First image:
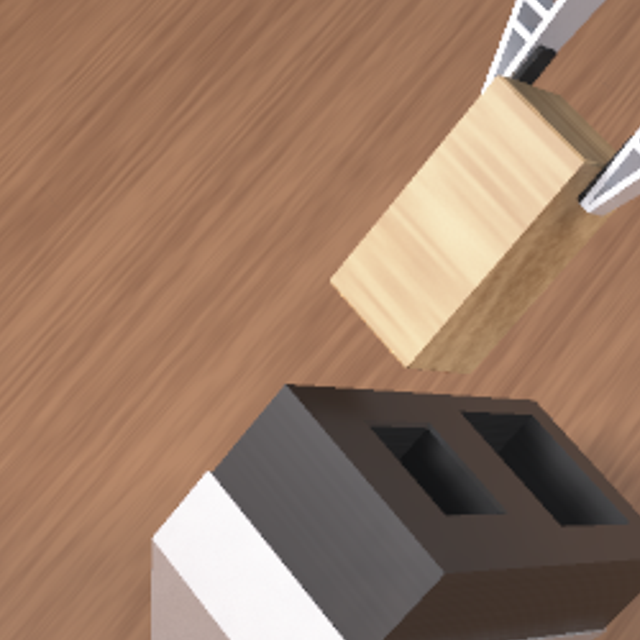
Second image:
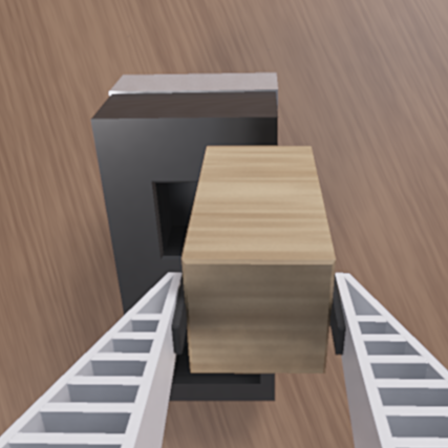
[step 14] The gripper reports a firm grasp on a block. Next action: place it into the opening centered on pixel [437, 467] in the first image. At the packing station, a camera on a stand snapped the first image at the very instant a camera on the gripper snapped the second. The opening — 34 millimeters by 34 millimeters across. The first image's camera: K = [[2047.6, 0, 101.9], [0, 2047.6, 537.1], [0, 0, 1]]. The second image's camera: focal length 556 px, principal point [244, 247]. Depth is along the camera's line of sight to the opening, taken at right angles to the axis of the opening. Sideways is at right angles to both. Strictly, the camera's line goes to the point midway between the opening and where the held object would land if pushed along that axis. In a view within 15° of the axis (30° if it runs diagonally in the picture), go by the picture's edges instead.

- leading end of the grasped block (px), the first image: [399, 329]
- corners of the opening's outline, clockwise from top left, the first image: [368, 422], [429, 425], [504, 510], [444, 512]
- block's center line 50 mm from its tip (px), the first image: [522, 184]
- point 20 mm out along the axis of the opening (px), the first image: [483, 415]
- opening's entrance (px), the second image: [200, 221]
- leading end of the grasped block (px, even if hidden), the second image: [258, 192]
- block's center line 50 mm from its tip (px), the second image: [258, 275]
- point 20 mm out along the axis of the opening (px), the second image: [195, 247]
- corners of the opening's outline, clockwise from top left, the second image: [154, 183], [241, 183], [243, 257], [163, 257]
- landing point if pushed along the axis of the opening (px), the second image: [258, 160]
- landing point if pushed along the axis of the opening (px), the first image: [335, 404]
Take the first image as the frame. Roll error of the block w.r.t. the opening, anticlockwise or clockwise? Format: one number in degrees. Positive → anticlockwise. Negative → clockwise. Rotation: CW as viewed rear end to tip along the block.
-1
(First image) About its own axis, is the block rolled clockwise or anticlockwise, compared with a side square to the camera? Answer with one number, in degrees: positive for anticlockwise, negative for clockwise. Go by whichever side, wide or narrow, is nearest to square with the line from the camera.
-26
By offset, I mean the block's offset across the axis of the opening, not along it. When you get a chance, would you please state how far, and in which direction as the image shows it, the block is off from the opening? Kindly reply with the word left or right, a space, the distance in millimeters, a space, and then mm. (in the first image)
left 32.2 mm
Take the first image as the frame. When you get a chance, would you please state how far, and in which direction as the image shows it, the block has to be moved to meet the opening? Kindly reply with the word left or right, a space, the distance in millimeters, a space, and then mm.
right 32.2 mm
